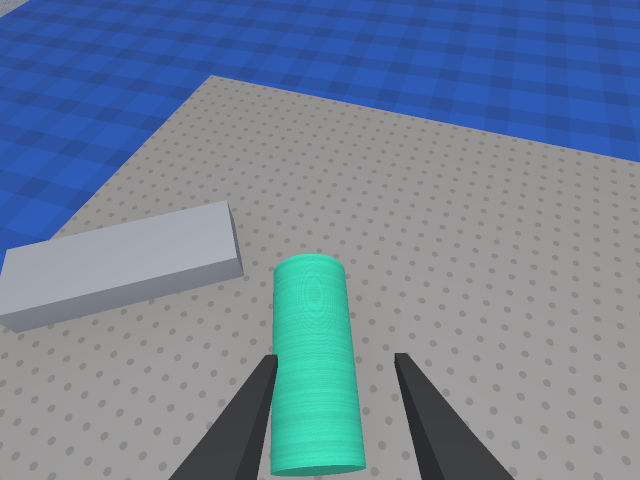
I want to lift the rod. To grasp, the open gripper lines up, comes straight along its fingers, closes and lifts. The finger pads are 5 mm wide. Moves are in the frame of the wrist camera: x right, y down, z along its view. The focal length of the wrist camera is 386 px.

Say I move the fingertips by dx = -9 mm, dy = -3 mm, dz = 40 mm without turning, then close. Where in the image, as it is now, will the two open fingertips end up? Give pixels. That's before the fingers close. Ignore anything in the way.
[267, 328] and [358, 327]

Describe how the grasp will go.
It's held firmly, and lifts cleanly.
